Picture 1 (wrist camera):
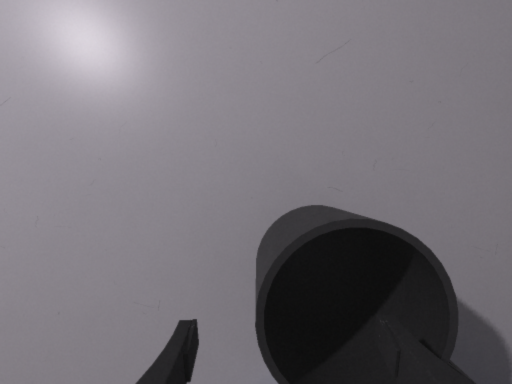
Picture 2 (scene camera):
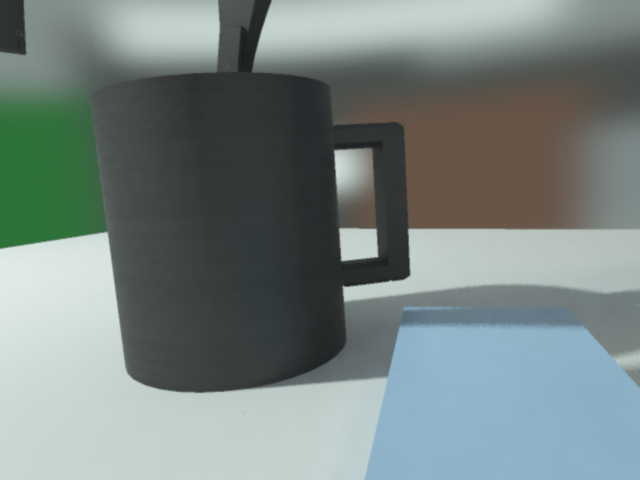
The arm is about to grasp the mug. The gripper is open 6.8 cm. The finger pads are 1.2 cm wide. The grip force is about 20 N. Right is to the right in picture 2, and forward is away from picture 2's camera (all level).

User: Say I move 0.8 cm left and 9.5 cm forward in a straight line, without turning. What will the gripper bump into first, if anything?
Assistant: Nothing
